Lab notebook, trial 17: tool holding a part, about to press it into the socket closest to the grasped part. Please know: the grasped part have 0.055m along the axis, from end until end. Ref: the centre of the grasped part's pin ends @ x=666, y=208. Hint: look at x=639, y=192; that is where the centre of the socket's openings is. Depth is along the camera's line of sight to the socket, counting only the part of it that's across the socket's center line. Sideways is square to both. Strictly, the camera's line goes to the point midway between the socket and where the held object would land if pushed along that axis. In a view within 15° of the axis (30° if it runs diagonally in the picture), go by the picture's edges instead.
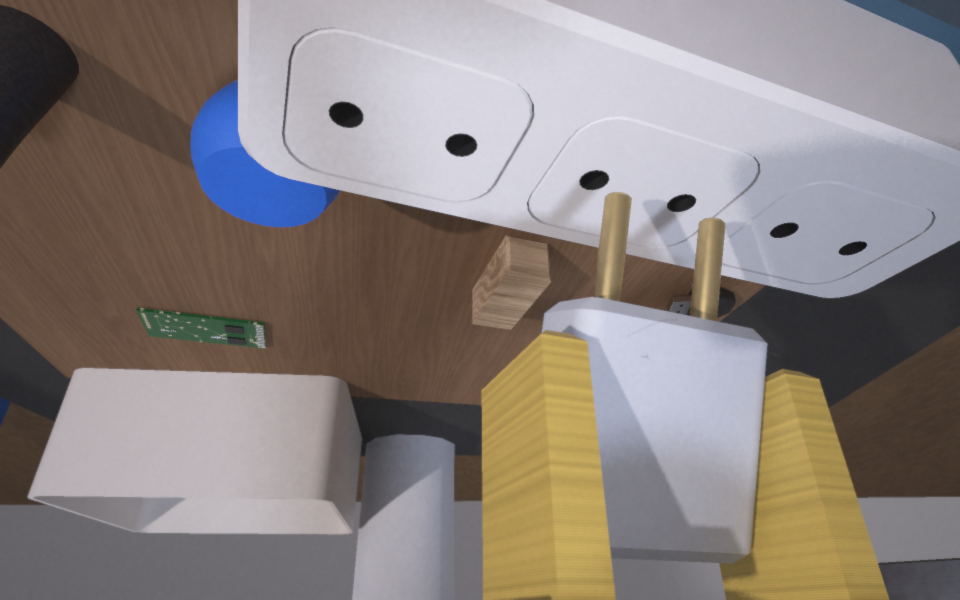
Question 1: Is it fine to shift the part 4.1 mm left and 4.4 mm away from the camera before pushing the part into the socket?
No. Swing the part's rear end 16 degrees right and 18 degrees towards the camera, pivoting on its tip. Then make that move, and guide it straight in.

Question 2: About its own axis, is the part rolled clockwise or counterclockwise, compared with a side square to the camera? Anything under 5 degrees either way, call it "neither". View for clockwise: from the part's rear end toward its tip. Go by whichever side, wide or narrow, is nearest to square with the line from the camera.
Clockwise
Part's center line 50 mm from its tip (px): x=634, y=511
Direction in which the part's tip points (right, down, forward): [0.14, -0.98, 0.13]
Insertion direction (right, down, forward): [-0.01, -0.87, 0.49]
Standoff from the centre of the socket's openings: 8.2 mm
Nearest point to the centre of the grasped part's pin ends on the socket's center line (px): x=645, y=228
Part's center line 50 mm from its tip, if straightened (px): x=733, y=520
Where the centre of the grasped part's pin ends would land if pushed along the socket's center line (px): x=659, y=171
